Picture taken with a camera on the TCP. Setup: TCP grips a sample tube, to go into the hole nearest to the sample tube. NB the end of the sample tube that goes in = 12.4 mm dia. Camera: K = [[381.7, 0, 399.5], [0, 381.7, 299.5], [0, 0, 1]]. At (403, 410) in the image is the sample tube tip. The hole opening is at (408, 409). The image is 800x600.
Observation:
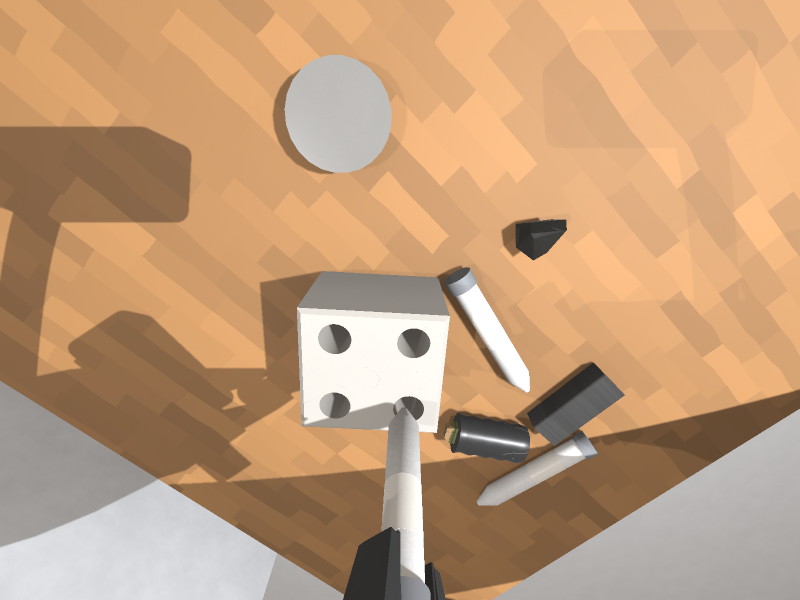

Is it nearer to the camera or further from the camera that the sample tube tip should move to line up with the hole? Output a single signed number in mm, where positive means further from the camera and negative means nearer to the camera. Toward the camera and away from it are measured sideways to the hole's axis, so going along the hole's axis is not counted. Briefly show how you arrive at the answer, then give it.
Tip at (403, 410), hole at (408, 409)
Gap along the axis ≈ 0.2 mm
Pushed straight in, it lands at (403, 409)
Its miss has a component of 0.4 px further from the camera
Scale that way ≈ 1.93 px/mm
Offset = 0.4 / 1.93 = 0.2 mm
So: -0.2
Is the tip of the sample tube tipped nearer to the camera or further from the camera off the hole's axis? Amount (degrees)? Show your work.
If it were straight, the sample tube would be seen about 37° from end-on
It's seen about 39° from end-on
Its rear end leans 39 - 37 = 2° further from the camera, so its tip points nearer to the camera
So: 2° nearer
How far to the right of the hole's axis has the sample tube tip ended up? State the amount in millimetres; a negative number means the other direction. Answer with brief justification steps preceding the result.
Tip at (403, 410), hole at (408, 409)
Gap along the axis ≈ 0.2 mm
Pushed straight in, it lands at (403, 409)
Its miss has a component of 4.6 px to the left
Scale that way ≈ 2.31 px/mm
Offset = 4.6 / 2.31 = 2.0 mm
So: -2.0
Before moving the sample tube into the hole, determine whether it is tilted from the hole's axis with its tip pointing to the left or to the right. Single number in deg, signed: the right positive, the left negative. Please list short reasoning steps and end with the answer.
Tip at (403, 410)
50 mm back along its center line: (402, 514)
If it were straight, that would be at (405, 510)
The difference has a component of 2.6 px to the left
At about 3.21 px/mm, that's 2.6 / 3.21 = 0.8 mm
Its rear end leans asin(0.8 / 50) = 1° that way, so its tip points to the right
So: +1
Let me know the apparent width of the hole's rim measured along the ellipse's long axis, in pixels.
31
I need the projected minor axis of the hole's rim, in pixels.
26
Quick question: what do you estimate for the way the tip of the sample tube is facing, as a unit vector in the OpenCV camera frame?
[0.02, -0.38, 0.92]
